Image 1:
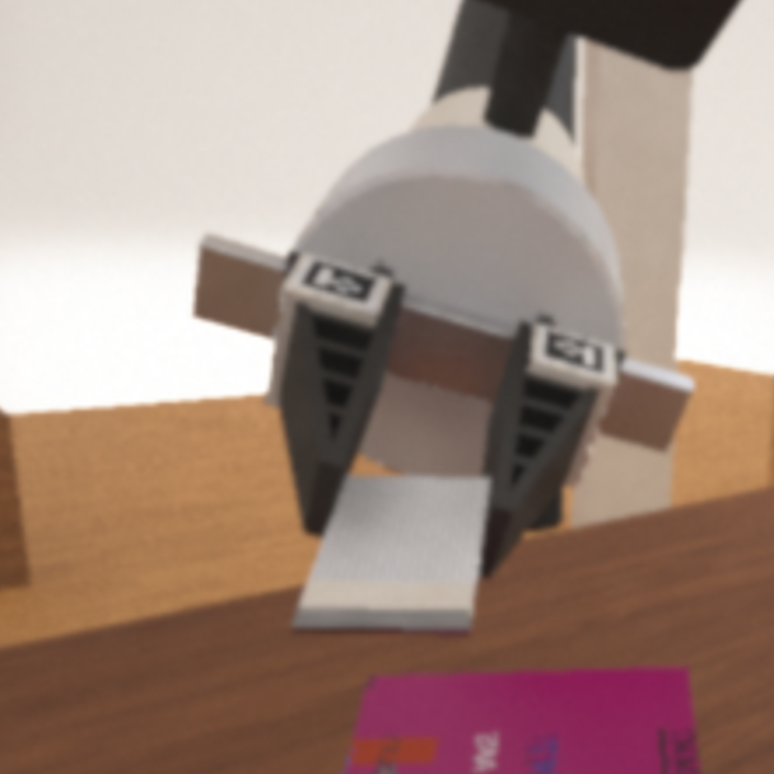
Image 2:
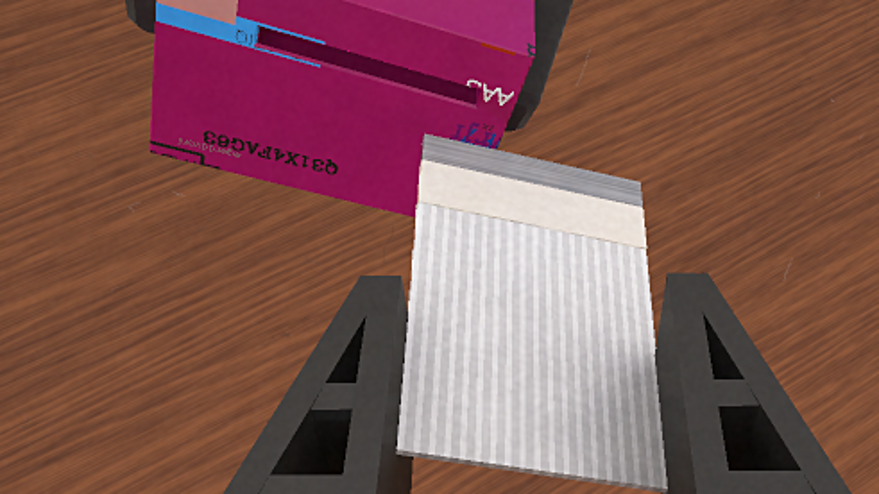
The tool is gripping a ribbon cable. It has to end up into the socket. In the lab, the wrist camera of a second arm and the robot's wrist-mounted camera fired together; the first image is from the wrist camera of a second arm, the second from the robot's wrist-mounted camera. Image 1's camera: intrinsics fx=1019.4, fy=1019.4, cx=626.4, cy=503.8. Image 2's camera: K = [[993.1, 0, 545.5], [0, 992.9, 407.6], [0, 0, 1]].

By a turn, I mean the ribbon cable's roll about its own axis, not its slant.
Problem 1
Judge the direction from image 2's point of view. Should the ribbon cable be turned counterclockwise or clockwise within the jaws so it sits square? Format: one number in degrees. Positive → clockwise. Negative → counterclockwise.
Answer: -16

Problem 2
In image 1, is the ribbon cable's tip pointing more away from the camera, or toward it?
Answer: toward

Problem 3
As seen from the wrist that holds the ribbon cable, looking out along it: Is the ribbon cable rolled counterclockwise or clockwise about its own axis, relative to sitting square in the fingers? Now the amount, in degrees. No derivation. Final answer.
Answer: clockwise, 16°

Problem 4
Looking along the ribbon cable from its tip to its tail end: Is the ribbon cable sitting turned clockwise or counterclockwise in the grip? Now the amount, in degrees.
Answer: counterclockwise, 16°

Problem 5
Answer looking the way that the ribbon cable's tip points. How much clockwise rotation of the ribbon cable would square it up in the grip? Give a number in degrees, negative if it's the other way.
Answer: -16
